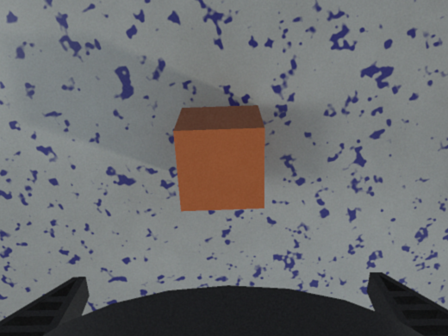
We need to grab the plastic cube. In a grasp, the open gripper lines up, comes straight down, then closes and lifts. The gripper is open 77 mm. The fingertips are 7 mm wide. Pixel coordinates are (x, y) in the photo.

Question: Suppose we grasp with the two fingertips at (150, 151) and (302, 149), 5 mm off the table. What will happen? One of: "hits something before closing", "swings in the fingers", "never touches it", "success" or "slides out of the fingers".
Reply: success
